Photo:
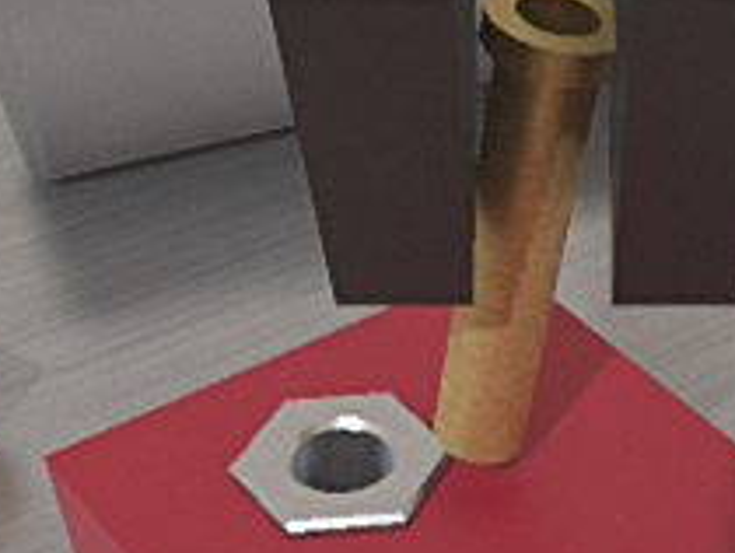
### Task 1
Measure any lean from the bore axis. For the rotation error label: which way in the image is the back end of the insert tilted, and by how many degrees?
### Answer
Right, 10°
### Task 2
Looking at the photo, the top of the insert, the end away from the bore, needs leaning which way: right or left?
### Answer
left
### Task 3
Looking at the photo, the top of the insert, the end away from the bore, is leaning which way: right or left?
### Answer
right
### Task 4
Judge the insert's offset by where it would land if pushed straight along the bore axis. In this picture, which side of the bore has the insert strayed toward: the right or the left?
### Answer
It has strayed toward the right.
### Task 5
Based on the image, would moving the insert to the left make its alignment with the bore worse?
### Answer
No
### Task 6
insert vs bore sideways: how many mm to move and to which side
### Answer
10.1 mm, left
